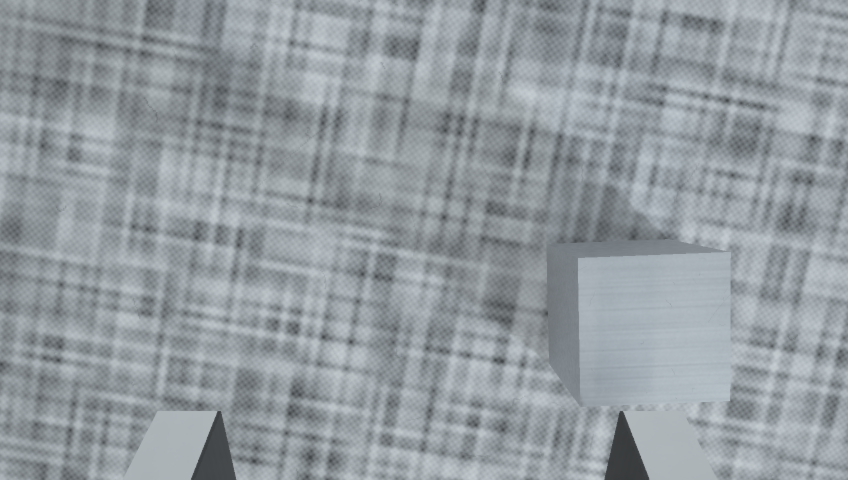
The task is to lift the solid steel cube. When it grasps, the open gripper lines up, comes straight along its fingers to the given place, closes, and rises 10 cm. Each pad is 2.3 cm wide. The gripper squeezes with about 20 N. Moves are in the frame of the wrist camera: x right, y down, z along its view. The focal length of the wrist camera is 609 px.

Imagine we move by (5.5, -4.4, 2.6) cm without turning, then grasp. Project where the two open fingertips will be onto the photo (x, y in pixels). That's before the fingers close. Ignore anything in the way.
(462, 251) and (783, 251)

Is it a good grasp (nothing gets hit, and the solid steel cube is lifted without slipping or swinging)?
Yes.
